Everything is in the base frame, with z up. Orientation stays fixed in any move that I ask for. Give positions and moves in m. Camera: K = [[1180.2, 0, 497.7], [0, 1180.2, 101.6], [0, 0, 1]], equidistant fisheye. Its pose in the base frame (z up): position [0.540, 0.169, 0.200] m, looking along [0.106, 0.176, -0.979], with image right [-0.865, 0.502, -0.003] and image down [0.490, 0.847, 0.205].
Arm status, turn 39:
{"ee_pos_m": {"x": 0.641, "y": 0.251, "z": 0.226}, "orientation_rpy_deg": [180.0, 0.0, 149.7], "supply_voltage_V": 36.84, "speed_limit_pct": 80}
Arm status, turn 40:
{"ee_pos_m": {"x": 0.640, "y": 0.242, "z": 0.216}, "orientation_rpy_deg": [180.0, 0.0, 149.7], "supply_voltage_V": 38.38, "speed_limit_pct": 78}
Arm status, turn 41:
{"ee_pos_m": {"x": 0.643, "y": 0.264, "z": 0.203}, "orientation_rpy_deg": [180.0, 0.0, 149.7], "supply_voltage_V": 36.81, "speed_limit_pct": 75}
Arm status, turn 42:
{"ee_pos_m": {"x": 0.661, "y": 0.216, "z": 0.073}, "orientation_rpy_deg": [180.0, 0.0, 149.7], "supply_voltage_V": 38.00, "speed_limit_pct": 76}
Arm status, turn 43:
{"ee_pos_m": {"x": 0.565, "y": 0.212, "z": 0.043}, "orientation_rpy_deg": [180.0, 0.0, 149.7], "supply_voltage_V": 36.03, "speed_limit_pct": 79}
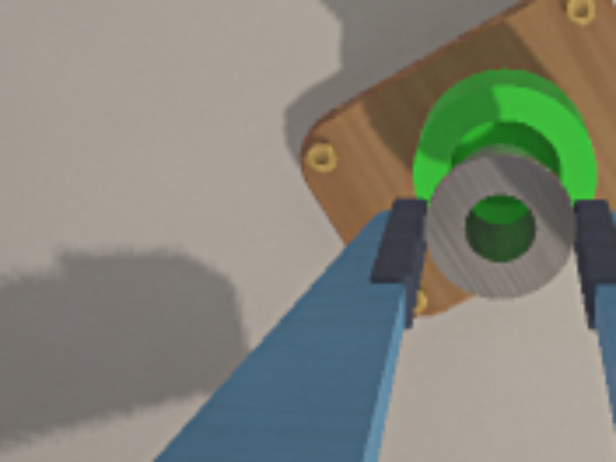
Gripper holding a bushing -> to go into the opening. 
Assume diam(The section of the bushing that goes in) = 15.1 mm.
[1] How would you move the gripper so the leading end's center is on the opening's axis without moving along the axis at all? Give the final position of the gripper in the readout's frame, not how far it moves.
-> {"x": 0.565, "y": 0.213, "z": 0.043}
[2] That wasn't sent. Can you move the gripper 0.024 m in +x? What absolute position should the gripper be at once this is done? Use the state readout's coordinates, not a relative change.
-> {"x": 0.589, "y": 0.212, "z": 0.043}
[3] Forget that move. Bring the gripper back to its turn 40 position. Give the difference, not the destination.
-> {"x": 0.075, "y": 0.030, "z": 0.173}
